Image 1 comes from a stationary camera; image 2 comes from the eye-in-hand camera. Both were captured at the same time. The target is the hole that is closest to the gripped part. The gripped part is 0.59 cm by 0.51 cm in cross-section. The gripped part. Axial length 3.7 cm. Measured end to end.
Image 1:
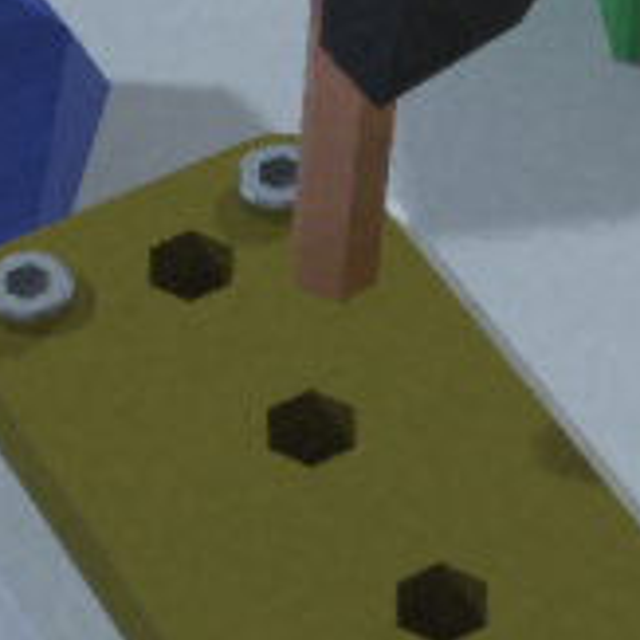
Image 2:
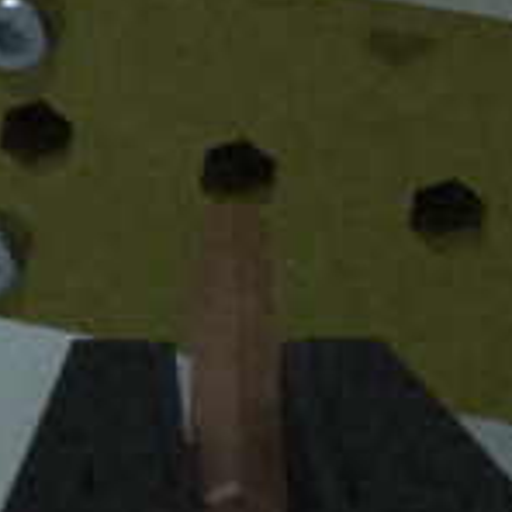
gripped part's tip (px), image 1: (333, 272)
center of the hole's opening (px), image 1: (311, 428)
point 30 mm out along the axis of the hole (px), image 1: (303, 113)
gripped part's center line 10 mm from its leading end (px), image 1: (343, 165)
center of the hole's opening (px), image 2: (238, 176)
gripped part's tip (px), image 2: (233, 235)
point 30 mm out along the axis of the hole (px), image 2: (218, 376)
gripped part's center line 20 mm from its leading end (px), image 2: (234, 372)
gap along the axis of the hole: 14.4 mm
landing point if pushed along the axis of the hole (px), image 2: (241, 153)
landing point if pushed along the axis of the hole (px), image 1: (335, 415)
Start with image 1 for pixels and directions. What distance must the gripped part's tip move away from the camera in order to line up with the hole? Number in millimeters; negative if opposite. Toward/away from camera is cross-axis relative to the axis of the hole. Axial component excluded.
-1.0
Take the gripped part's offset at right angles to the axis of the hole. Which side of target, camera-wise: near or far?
Far.
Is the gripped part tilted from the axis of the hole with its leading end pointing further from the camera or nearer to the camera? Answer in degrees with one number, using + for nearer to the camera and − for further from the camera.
-1
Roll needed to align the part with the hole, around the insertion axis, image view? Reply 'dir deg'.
cw 8
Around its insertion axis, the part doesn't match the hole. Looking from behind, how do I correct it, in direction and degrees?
Clockwise by 8°
